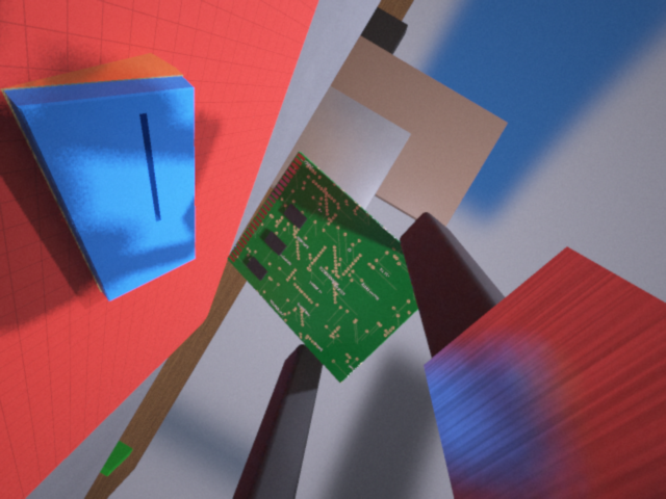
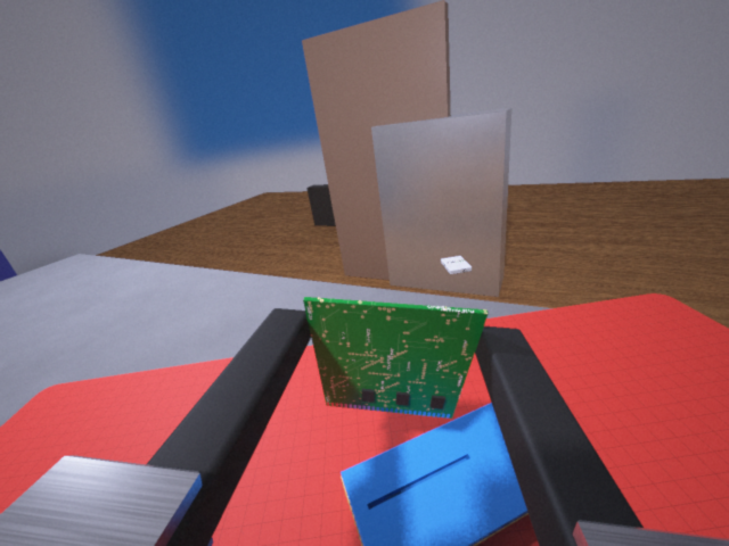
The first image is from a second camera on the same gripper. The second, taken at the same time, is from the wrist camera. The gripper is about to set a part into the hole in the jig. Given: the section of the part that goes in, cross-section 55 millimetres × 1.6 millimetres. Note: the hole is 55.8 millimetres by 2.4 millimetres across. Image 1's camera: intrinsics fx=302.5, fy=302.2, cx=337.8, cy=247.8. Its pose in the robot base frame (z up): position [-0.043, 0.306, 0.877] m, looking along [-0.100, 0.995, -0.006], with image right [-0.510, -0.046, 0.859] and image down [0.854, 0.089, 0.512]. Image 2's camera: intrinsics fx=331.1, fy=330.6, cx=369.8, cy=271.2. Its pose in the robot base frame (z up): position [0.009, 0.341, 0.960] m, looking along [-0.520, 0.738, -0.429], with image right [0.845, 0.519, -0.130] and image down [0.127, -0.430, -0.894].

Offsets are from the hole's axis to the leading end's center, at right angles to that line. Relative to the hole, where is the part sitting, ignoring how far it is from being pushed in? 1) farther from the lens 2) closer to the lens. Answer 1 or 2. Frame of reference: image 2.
1
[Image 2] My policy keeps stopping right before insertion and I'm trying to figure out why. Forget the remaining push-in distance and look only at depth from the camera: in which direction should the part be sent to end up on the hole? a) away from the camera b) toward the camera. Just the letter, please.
b
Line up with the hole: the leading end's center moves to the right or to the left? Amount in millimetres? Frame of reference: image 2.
Right, 19.4 mm
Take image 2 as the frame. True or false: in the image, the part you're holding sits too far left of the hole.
True
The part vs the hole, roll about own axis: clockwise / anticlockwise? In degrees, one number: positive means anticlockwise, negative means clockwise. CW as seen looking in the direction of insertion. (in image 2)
-29
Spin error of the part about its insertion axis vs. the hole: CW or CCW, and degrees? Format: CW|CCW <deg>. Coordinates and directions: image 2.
CW 29
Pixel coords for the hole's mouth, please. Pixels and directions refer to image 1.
(152, 176)
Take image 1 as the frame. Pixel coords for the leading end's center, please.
(261, 208)
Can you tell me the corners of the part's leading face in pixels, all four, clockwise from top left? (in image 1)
(297, 152), (299, 153), (229, 256), (227, 257)
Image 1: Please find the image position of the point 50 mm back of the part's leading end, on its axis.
(350, 298)
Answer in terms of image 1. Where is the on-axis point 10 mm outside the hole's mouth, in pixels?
(166, 192)
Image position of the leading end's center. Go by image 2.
(388, 410)
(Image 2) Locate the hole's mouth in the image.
(420, 480)
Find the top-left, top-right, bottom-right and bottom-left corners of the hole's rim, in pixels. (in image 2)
(366, 504), (467, 453), (470, 458), (368, 509)
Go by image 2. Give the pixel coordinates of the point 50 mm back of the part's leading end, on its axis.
(391, 342)
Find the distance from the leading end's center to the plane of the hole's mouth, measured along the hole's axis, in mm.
40.9 mm
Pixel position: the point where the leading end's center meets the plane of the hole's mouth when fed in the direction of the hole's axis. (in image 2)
(386, 446)
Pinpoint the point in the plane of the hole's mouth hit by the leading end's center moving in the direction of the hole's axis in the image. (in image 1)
(198, 146)
